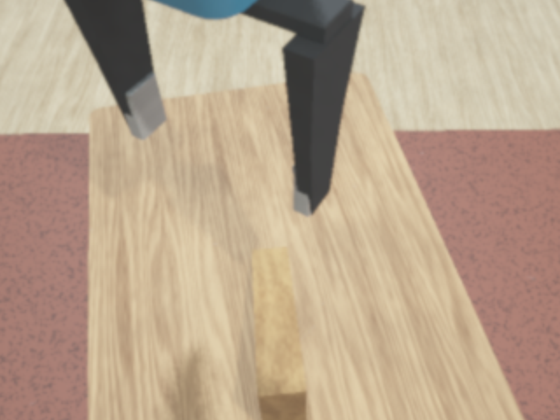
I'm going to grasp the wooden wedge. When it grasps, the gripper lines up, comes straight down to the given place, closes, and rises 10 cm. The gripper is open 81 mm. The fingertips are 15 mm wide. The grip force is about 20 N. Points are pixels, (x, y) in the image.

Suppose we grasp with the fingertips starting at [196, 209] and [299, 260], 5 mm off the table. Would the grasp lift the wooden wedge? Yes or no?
No
